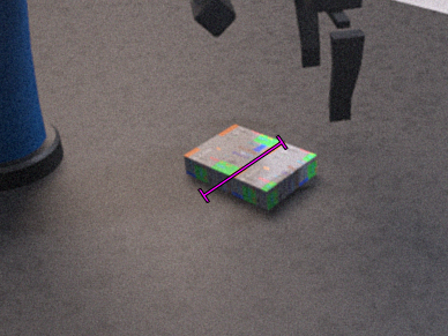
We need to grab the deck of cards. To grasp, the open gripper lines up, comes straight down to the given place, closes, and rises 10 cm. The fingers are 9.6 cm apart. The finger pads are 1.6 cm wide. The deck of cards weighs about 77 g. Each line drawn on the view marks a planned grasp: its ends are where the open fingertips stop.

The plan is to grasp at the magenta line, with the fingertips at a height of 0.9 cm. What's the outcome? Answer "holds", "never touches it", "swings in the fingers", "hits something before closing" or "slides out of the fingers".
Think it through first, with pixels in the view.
Open fingertips: [203, 195] and [281, 142]
Way in: clear.
The fingers overlap it by 0.8 cm from their tips.
Width at the pads: 6.2 cm
Once gripped, the pads press on it head-on.
Weight: about 77 g
Center of mass: [250, 164], 0.1 cm horizontally from the middle of where it's gripped
The pads can hold that.
Answer: holds
